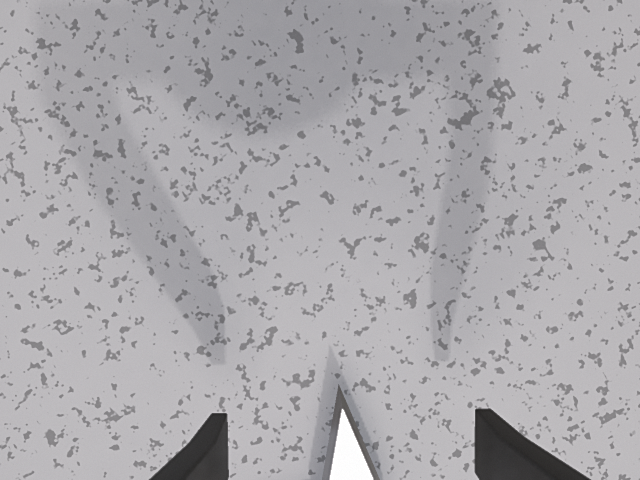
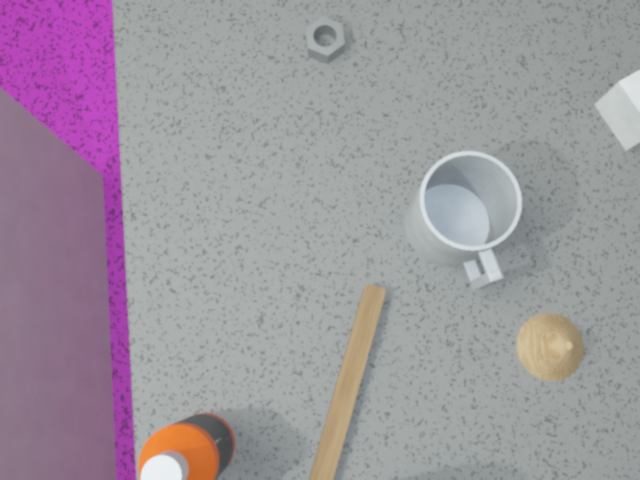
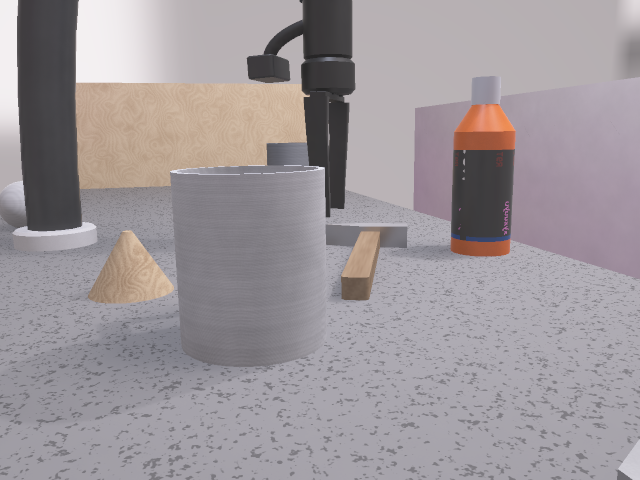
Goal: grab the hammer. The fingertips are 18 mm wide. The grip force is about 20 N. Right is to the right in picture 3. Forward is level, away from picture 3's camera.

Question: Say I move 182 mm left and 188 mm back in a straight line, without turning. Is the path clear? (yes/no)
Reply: no
